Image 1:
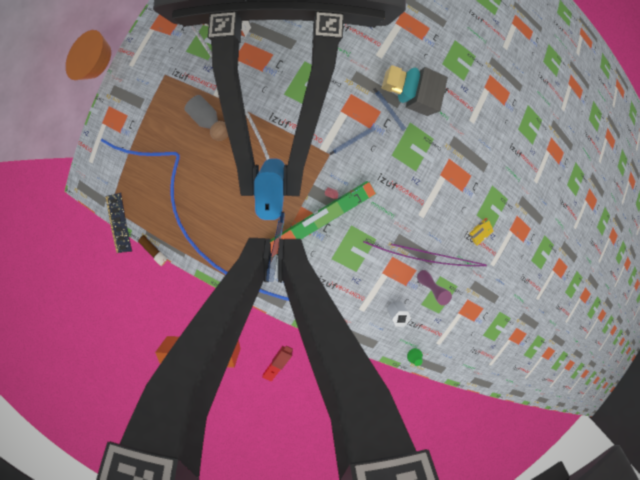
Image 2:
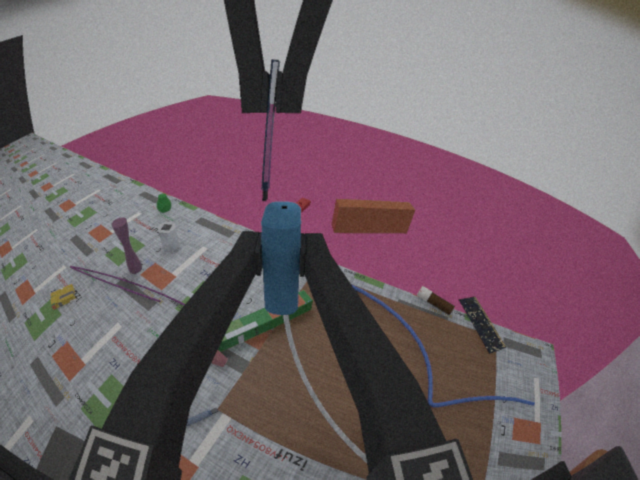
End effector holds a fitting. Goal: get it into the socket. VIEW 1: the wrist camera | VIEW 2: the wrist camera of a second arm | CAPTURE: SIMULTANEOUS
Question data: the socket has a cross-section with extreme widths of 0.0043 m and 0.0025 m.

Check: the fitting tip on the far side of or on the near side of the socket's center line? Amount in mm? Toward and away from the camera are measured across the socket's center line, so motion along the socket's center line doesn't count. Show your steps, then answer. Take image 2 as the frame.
Image 2: tip at (265, 200), socket at (284, 207)
Image 1: tip at (282, 214), socket at (267, 206)
Let g be the gap along the axis, d the offset away from image 2's camera, and s the offset to the right in image 2
s ≈ -9.3 mm
In image 2 it looks 3.2 mm out along the axis: 0.94 g + 0.35 d + 0.01 s = 3.2
In image 1 it looks 2.0 mm out along the axis: 0.35 g + 0.89 d + 0.29 s = 2.0
Solving: g = 1.8 mm, d = 4.6 mm
Answer: 4.6 mm to the far side
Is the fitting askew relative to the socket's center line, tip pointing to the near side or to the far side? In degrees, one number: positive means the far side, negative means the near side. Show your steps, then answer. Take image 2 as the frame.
If it were straight, the fitting would be seen about 71° from end-on
It's seen about 71° from end-on
Its rear end leans 71 - 71 = 0°
Answer: 0
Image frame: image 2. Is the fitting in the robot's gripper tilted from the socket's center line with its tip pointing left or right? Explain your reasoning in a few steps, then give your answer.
Tip at (265, 200)
50 mm back along its center line: (272, 93)
If it were straight, that would be at (267, 93)
The difference has a component of 5.1 px right
At about 2.29 px/mm, that's 5.1 / 2.29 = 2.2 mm
Its rear end leans asin(2.2 / 50) = 3° that way, so its tip points left
Answer: left
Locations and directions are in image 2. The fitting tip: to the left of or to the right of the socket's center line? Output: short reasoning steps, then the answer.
Tip at (265, 200), socket at (284, 207)
Gap along the axis ≈ 1.8 mm
Pushed straight in, it lands at (265, 203)
Its miss has a component of 19.5 px left
Scale that way ≈ 2.11 px/mm
Offset = 19.5 / 2.11 = 9.2 mm
Answer: left
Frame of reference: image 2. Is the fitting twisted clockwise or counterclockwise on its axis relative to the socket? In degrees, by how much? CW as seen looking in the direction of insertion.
Hard to tell from this view: somewhere between 26° clockwise and 14° counterclockwise. A closer look or another angle would help.
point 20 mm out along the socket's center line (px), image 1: (264, 219)
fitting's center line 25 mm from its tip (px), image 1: (278, 232)
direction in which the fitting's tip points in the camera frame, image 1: [-0.04, -0.45, 0.89]
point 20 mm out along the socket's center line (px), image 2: (285, 165)
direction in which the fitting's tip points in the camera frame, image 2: [-0.11, 0.90, 0.42]
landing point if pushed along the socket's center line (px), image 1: (282, 213)
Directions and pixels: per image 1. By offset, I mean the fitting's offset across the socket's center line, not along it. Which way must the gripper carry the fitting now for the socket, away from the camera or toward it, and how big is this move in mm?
Toward the camera, 2.3 mm.
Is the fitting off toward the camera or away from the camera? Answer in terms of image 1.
away from the camera
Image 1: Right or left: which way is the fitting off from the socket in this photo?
It's off to the right.
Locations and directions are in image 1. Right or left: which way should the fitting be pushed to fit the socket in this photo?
It should be pushed to the left.
